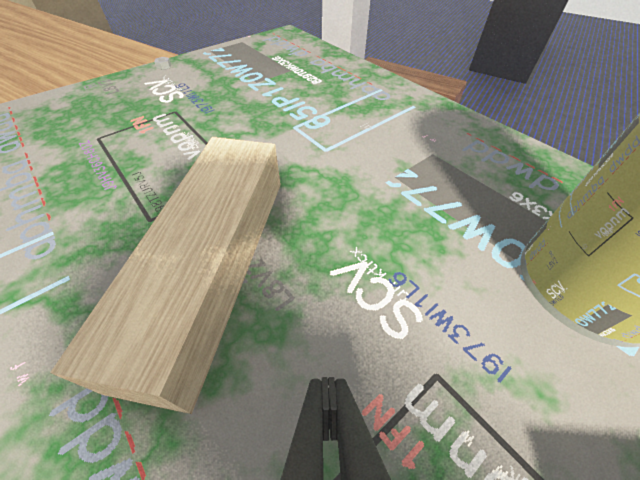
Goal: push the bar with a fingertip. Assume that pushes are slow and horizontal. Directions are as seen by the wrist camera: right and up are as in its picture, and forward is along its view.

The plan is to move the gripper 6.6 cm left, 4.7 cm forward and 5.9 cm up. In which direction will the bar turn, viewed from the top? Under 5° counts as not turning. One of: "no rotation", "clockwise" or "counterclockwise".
no rotation

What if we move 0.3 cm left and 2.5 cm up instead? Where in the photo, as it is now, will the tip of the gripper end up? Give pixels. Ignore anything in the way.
(321, 324)

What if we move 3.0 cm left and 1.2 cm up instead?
(248, 358)

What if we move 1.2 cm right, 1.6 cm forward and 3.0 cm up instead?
(353, 303)
